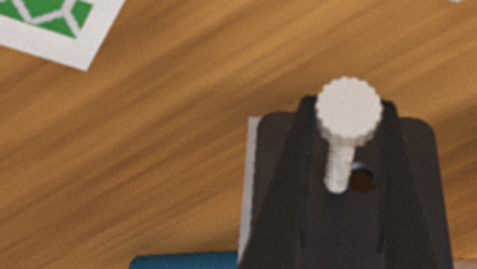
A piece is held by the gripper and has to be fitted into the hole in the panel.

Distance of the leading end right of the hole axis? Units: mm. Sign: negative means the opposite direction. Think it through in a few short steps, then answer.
Leading end at (336, 181), hole at (361, 177)
Gap along the axis ≈ 0.6 mm
Pushed straight in, it lands at (336, 183)
Its miss has a component of 23.6 px left
Scale that way ≈ 4.56 px/mm
Offset = 23.6 / 4.56 = 5.2 mm
Answer: -5.2
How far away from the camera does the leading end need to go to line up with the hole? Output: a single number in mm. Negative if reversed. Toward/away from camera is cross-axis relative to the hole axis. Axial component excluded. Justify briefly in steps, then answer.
Leading end at (336, 181), hole at (361, 177)
Gap along the axis ≈ 0.6 mm
Pushed straight in, it lands at (336, 183)
Its miss has a component of 10.9 px toward the camera
Scale that way ≈ 3.98 px/mm
Offset = 10.9 / 3.98 = 2.7 mm
Answer: 2.7
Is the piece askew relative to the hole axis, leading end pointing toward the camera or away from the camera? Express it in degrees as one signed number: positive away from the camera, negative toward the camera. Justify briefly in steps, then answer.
If it were straight, the piece would be seen about 33° from end-on
It's seen about 21° from end-on
Its rear end leans 33 - 21 = 12° toward the camera, so its leading end points away from the camera
Answer: 12
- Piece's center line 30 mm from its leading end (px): (346, 122)
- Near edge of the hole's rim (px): (358, 190)
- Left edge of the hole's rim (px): (347, 174)
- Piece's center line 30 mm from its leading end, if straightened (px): (352, 94)
